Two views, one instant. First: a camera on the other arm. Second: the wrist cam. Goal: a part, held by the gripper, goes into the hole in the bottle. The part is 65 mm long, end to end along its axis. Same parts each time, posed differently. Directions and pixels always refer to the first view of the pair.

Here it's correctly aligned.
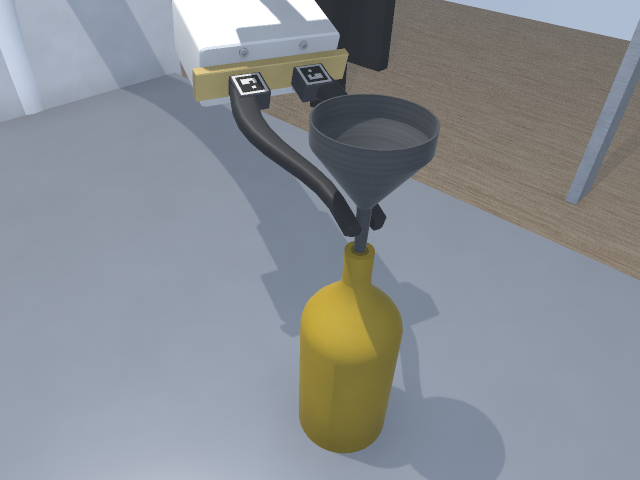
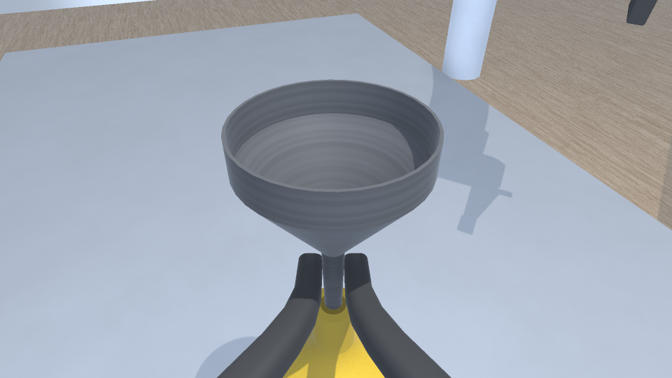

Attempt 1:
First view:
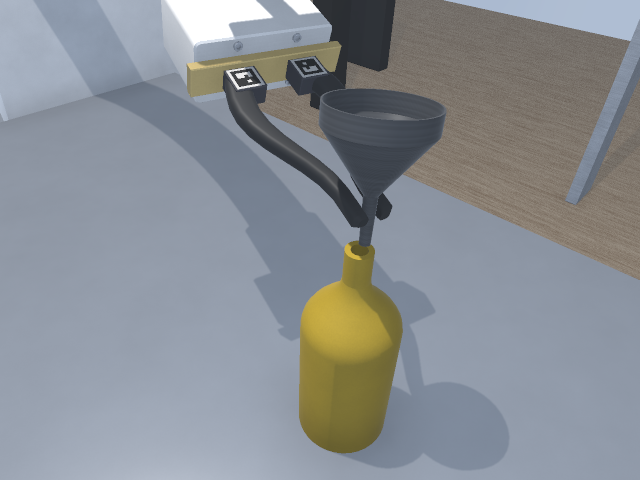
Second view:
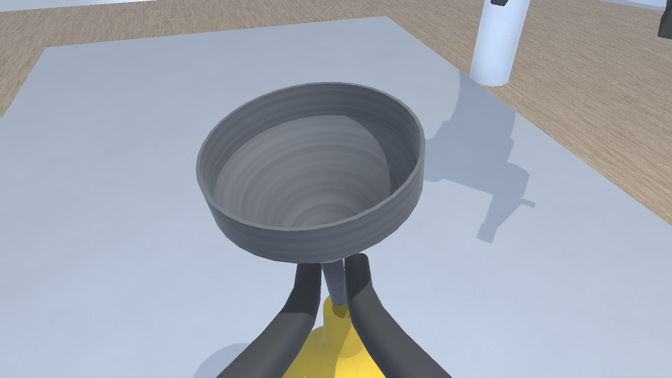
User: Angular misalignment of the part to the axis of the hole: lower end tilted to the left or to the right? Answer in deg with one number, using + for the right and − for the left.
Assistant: -1

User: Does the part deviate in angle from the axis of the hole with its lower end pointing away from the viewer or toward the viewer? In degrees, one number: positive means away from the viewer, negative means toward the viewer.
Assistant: -9

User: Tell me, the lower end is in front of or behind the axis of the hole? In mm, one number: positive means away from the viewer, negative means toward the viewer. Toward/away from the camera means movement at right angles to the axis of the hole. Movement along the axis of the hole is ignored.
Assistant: 0.6

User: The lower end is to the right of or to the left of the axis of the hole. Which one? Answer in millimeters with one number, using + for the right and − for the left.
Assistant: 1.9

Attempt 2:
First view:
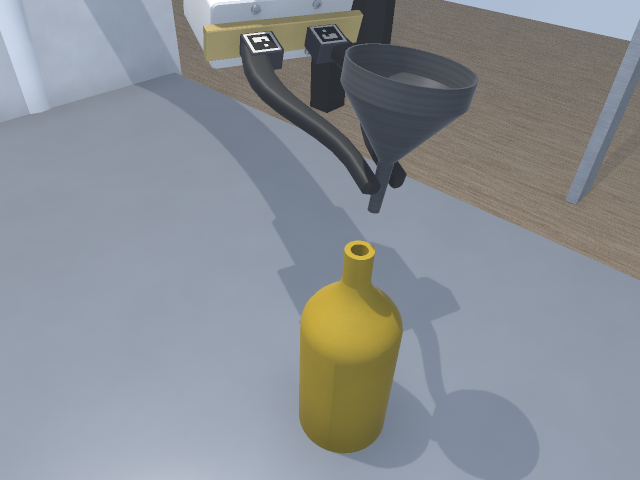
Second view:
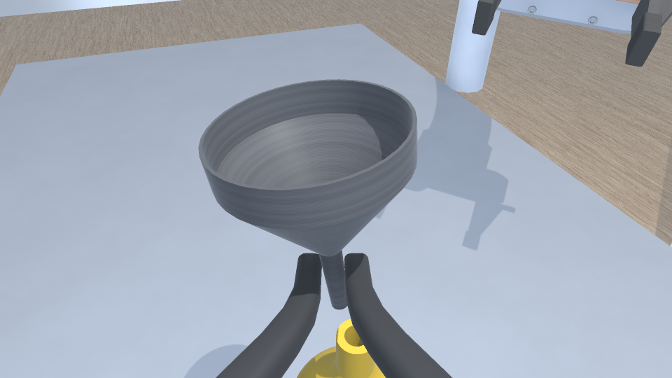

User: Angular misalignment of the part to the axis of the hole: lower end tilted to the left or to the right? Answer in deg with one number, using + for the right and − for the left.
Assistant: -6

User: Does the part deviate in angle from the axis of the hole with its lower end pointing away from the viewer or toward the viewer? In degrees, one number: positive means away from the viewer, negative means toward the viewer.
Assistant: -3

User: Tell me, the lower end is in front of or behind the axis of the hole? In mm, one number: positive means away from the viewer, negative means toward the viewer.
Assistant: 4.5

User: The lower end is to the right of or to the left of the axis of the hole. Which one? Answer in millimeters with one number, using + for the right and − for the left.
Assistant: 4.1

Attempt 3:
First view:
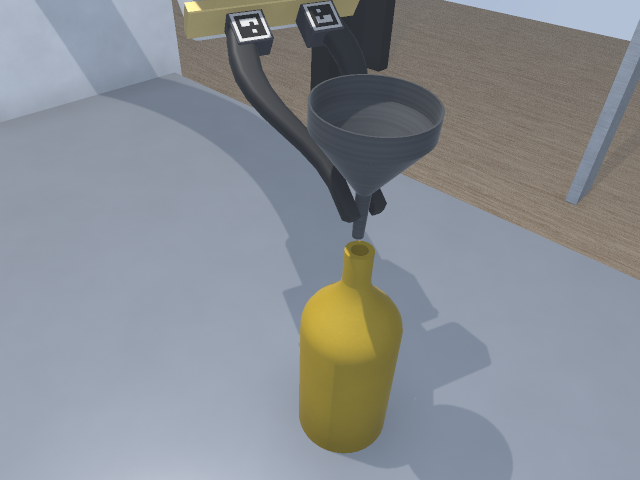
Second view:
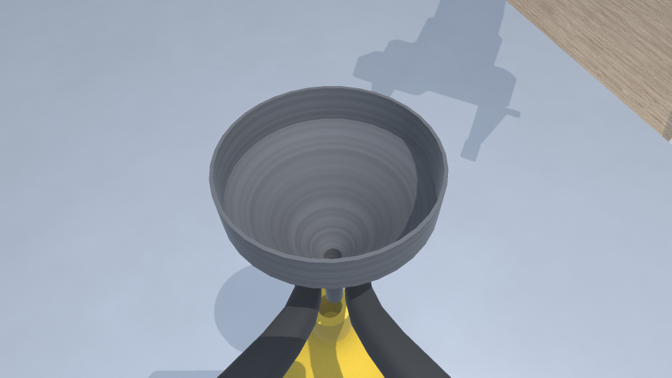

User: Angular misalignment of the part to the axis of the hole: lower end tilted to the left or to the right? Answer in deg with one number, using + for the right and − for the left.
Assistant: -1

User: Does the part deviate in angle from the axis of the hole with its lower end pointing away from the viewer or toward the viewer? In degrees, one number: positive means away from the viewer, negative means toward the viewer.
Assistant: 3

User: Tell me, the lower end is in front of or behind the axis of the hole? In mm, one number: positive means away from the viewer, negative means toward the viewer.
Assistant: -1.1

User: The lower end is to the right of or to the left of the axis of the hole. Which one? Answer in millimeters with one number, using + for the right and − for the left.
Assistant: -1.6

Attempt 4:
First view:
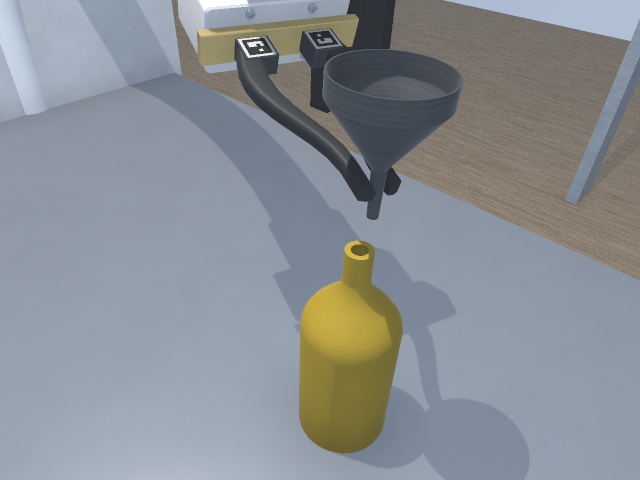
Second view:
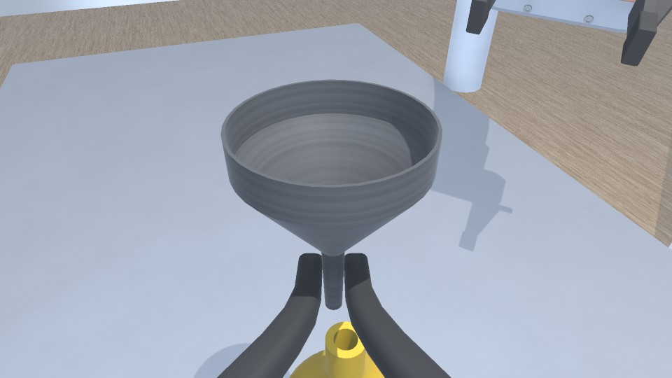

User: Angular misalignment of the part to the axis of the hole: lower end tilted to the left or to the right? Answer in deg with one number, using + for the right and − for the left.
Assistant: -1

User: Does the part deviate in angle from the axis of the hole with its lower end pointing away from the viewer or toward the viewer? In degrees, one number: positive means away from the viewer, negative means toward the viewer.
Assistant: 1

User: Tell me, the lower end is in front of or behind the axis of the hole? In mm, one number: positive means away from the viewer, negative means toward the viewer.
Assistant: 1.7

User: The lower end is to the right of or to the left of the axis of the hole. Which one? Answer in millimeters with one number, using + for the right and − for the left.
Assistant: 3.9

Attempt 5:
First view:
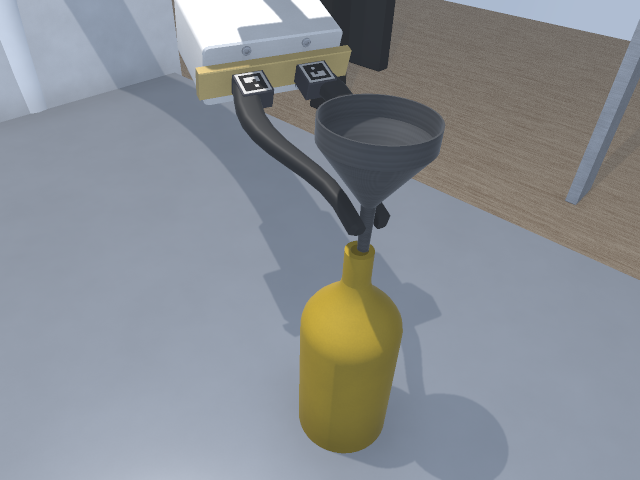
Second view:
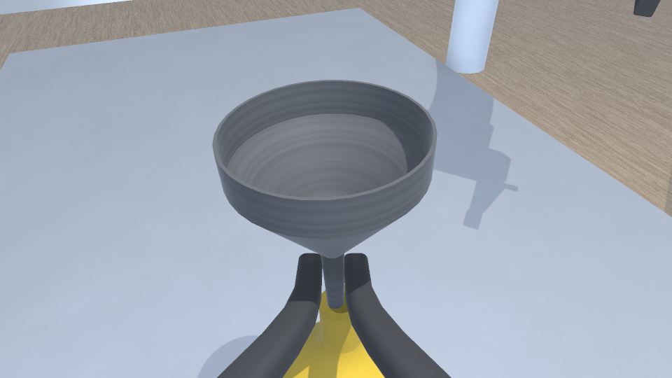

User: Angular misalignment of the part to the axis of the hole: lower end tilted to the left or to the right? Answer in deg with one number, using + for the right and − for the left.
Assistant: -1

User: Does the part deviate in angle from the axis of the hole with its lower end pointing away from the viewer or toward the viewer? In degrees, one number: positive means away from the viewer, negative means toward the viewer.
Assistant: -2

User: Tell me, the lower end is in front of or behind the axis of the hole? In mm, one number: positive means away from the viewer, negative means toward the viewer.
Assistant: 1.0

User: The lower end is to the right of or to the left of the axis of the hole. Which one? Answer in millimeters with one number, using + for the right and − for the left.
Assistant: 1.4
